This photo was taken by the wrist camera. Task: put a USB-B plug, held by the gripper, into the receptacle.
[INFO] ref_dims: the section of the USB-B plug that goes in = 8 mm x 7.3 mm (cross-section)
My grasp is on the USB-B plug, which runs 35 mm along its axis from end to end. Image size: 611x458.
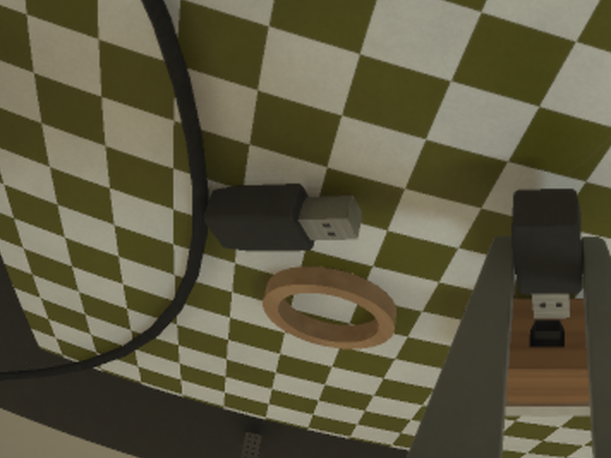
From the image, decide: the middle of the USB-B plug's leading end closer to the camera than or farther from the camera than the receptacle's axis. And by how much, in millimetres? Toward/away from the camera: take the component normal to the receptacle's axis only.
Closer, 1.2 mm
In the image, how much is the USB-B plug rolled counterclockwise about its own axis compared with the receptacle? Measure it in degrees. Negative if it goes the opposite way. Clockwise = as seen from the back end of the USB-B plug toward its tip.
0
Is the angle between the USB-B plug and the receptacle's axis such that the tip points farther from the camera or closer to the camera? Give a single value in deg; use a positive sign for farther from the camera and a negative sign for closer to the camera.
-4
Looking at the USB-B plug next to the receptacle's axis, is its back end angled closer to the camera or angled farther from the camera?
Farther
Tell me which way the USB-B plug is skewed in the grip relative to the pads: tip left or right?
Right
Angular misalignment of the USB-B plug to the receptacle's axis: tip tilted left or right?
Right
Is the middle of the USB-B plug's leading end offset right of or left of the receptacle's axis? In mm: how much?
Right, 1.2 mm
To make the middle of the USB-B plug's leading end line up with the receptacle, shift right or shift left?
Left
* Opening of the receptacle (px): [547, 333]
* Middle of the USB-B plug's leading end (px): [552, 305]
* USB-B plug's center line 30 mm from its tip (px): [546, 224]
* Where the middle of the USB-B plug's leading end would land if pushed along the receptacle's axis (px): [552, 337]
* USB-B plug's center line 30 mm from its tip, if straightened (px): [551, 231]
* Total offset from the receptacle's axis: 1.7 mm
